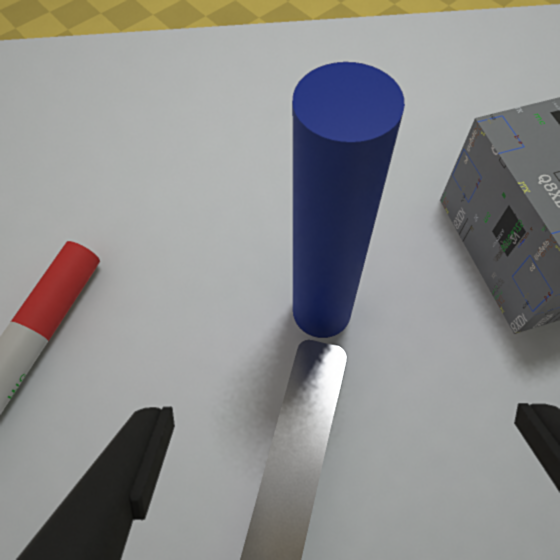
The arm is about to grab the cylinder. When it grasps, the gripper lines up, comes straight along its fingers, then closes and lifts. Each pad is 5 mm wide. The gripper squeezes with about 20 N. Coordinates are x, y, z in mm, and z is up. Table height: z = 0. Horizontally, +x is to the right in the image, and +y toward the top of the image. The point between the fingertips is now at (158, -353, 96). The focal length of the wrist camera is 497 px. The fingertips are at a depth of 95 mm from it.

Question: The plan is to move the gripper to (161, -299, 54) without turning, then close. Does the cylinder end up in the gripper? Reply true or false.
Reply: false
